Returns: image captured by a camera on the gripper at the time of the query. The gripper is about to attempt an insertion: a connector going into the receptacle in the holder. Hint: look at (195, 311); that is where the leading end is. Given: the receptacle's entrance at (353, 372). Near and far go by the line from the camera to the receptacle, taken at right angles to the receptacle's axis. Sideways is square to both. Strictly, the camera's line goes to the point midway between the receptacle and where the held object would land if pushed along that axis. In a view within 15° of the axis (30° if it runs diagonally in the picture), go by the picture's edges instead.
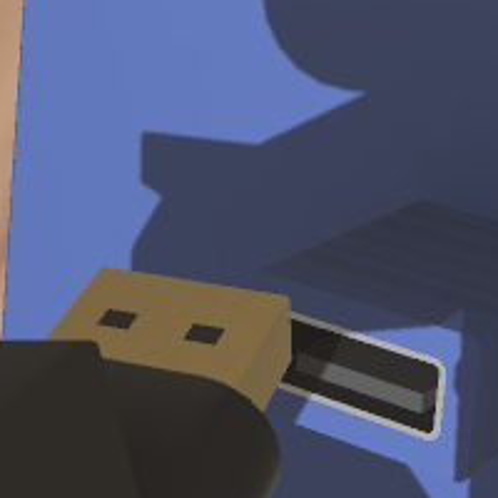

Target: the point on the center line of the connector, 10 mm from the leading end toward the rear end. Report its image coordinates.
(136, 400)
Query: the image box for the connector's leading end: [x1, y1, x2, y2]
[100, 263, 293, 360]
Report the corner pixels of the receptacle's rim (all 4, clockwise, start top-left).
(278, 313), (440, 366), (433, 435), (272, 378)
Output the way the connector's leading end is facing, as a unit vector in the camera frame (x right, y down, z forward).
[0.45, -0.32, 0.84]
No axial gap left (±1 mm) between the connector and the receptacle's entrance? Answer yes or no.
no
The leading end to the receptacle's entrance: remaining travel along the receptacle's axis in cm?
1.9 cm
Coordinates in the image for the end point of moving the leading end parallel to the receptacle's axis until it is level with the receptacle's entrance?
(350, 243)
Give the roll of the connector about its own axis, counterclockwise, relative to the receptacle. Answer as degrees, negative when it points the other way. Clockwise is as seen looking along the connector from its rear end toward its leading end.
+2
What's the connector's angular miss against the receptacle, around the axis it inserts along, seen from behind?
2 degrees counterclockwise
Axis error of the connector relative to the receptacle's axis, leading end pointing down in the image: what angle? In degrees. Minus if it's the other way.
-19
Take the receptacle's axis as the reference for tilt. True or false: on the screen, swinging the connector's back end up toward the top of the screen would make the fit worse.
False
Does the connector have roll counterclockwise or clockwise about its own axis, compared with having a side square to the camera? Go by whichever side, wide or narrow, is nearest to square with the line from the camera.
counterclockwise
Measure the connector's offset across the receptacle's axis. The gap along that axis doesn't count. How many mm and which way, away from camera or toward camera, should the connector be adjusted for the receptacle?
5 mm away from the camera.
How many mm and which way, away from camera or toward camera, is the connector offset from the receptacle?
5 mm toward the camera.
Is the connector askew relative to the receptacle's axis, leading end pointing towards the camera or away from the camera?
away
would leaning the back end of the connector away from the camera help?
yes
